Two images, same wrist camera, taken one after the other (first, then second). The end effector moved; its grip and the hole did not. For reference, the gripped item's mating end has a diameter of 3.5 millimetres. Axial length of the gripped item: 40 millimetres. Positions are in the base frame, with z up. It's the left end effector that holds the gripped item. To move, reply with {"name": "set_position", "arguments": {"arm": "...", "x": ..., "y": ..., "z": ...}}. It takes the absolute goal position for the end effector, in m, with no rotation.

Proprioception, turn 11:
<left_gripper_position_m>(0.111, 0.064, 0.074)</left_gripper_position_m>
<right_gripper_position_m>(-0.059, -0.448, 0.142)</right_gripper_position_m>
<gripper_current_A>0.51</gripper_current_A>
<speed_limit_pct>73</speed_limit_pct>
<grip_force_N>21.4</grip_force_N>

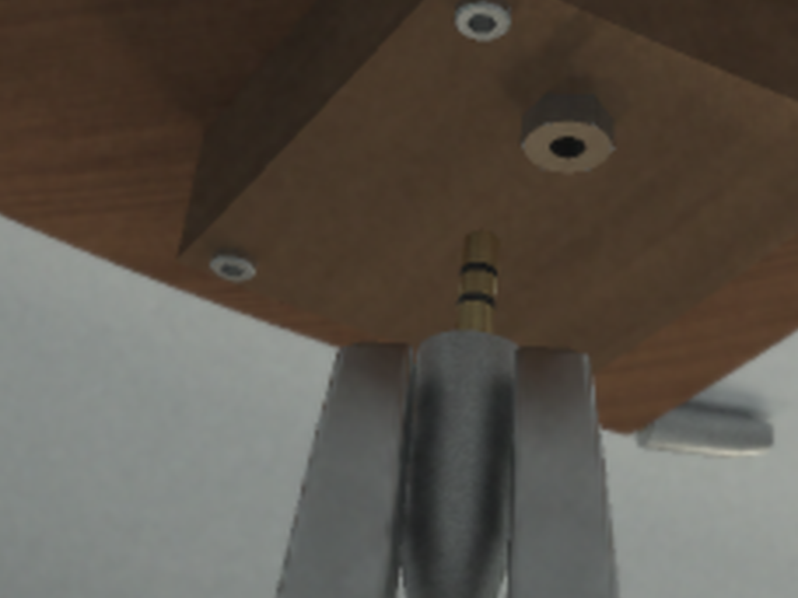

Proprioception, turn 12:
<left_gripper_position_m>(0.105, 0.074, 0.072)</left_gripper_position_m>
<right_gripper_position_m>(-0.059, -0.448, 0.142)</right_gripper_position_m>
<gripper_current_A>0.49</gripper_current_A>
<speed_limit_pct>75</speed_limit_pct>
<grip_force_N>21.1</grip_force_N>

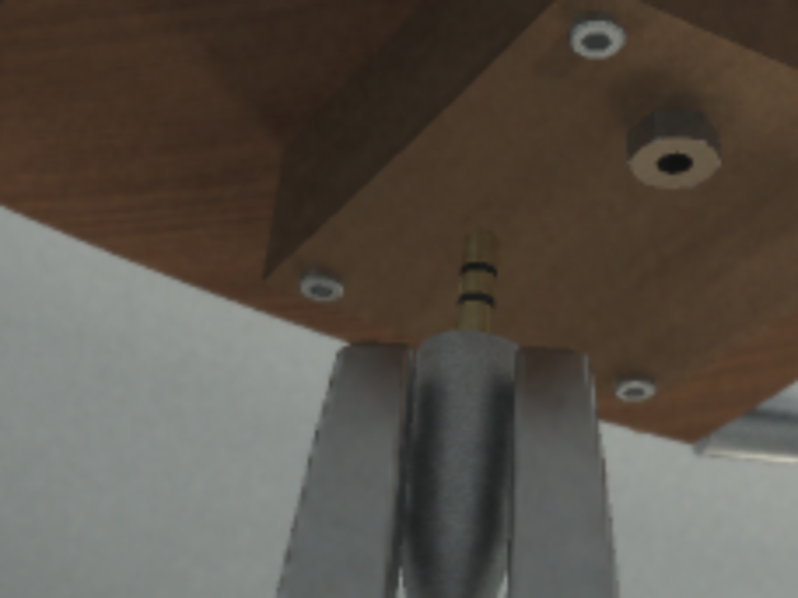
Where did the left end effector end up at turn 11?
(0.111, 0.064, 0.074)
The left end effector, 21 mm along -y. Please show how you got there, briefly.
Now at (0.105, 0.074, 0.072)
Move by (0.000, -0.021, 0.000)
x: 0.105 + 0.000 = 0.105
y: 0.074 - 0.021 = 0.053
z: 0.072 + 0.000 = 0.072
=> {"name": "set_position", "arguments": {"arm": "left", "x": 0.105, "y": 0.053, "z": 0.072}}
